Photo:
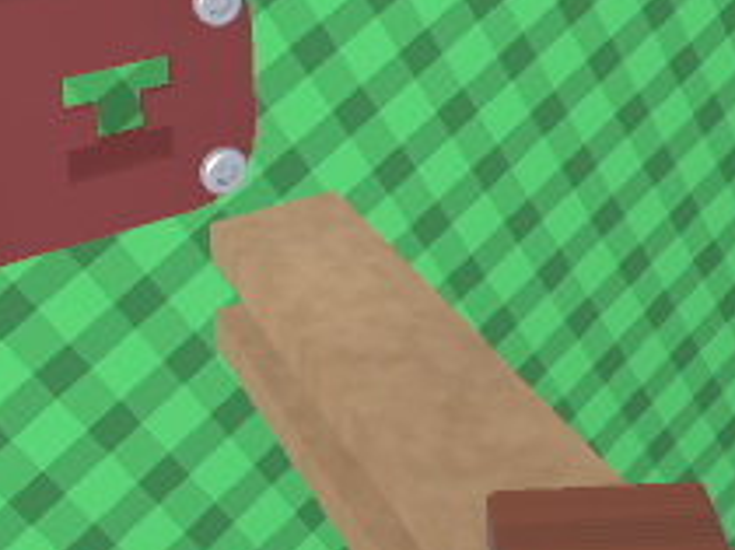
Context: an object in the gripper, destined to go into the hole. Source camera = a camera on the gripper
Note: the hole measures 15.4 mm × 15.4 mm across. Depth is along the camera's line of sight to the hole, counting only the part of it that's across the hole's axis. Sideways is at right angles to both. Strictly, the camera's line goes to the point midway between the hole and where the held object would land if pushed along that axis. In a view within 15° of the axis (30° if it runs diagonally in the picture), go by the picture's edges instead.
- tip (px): (274, 265)
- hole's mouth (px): (121, 119)
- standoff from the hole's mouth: 41 mm
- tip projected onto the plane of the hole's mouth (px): (144, 119)
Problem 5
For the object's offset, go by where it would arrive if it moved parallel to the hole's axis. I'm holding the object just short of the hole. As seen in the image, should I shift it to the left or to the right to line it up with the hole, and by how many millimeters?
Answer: To the left, 2 mm
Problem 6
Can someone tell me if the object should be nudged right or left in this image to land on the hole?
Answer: It should be nudged left.
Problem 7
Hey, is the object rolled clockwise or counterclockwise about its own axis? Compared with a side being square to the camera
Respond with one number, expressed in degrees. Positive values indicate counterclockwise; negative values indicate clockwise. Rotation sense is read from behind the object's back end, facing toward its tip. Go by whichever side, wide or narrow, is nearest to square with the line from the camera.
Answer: -31
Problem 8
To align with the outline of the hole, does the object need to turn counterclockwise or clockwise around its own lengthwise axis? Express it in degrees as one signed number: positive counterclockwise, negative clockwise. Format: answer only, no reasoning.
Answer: 0
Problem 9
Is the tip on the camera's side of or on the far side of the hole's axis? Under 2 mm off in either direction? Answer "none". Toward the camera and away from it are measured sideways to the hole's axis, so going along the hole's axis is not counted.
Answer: far side
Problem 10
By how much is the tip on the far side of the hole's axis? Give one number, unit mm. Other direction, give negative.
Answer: 2
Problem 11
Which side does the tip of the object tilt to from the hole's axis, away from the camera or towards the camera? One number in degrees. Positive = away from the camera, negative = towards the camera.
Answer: 2
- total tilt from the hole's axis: 2 degrees
